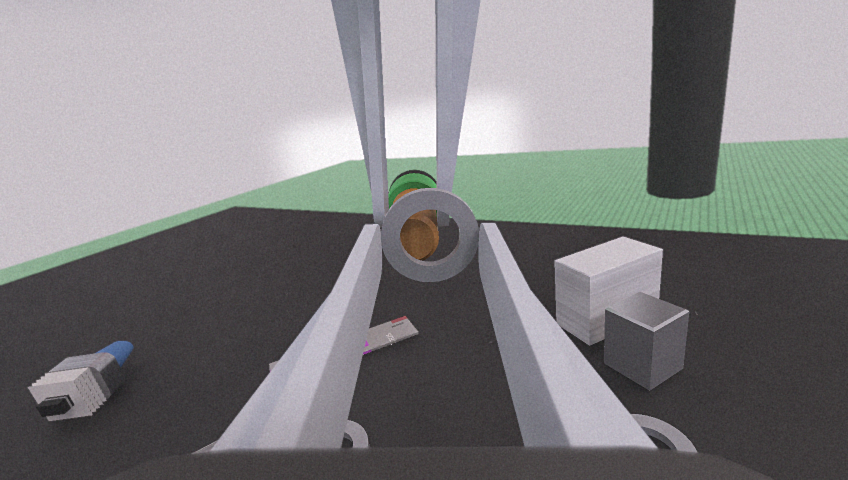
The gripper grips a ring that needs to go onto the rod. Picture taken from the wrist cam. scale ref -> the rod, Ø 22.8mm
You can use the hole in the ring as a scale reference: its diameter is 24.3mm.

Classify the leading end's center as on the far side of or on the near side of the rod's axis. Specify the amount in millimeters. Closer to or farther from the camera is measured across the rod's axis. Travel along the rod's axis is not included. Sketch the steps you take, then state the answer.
Leading end at (429, 234), rod at (412, 240)
Gap along the axis ≈ 3.9 mm
Pushed straight on, it lands at (429, 231)
Its miss has a component of 8.9 px to the near side
Scale that way ≈ 2.23 px/mm
Offset = 8.9 / 2.23 = 4.0 mm
Answer: 4.0 mm to the near side
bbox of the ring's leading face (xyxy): [381, 188, 477, 277]
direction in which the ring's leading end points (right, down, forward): [-0.03, -0.38, 0.92]
